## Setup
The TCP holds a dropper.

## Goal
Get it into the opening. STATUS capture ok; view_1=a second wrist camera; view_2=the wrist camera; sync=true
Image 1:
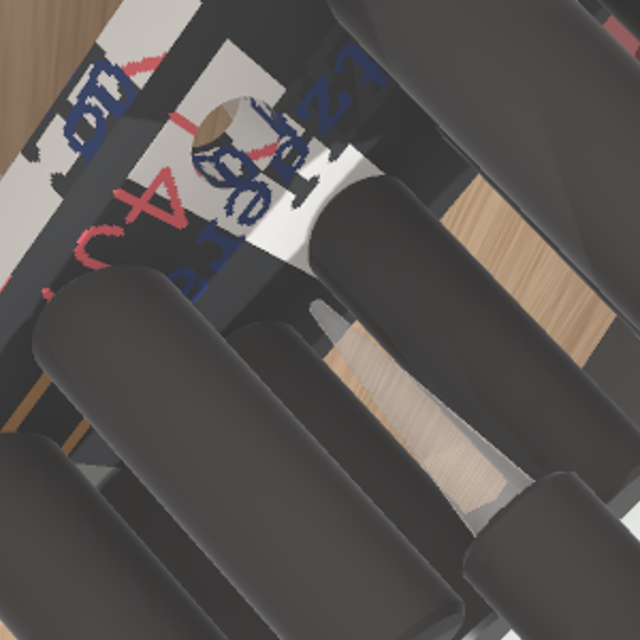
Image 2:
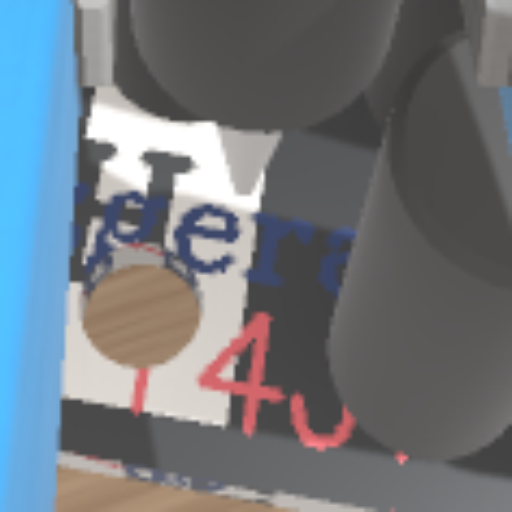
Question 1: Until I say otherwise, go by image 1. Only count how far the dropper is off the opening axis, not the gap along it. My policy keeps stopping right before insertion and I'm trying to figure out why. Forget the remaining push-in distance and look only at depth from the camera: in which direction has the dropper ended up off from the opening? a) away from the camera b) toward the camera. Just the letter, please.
a
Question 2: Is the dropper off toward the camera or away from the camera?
away from the camera
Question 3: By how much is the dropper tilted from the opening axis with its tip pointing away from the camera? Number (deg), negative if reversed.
0
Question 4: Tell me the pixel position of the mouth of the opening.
[237, 144]
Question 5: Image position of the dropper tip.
[315, 306]
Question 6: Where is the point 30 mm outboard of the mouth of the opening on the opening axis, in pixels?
[407, 326]
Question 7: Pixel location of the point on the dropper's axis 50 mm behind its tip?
[585, 595]
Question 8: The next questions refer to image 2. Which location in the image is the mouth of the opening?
[140, 304]
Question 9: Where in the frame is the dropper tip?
[243, 184]
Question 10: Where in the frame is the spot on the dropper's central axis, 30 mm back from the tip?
[257, 52]
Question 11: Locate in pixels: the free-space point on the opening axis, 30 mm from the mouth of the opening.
[133, 204]
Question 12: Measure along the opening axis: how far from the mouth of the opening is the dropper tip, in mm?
14.9 mm
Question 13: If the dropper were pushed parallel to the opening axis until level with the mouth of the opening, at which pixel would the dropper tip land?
[239, 234]
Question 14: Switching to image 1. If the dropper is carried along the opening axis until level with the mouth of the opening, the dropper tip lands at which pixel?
[239, 223]
